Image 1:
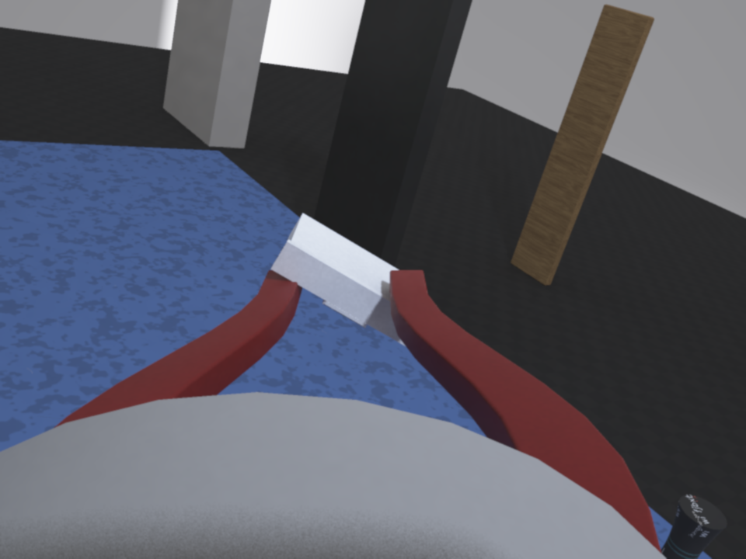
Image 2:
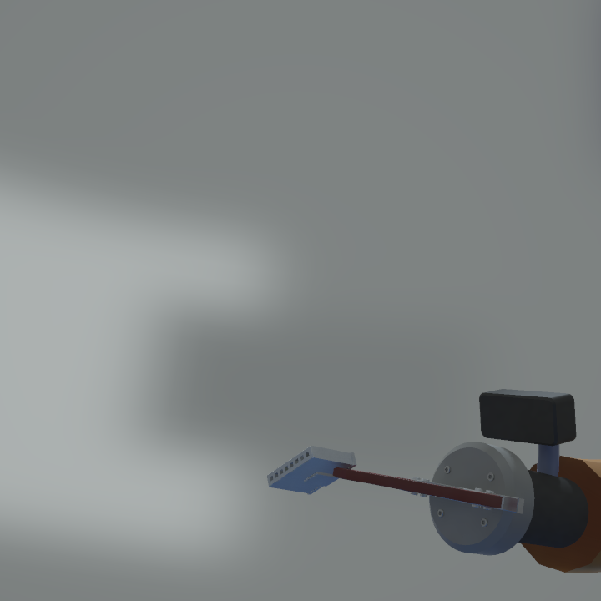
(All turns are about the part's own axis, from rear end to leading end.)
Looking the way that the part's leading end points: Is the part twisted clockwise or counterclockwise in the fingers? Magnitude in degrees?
clockwise, 32 degrees
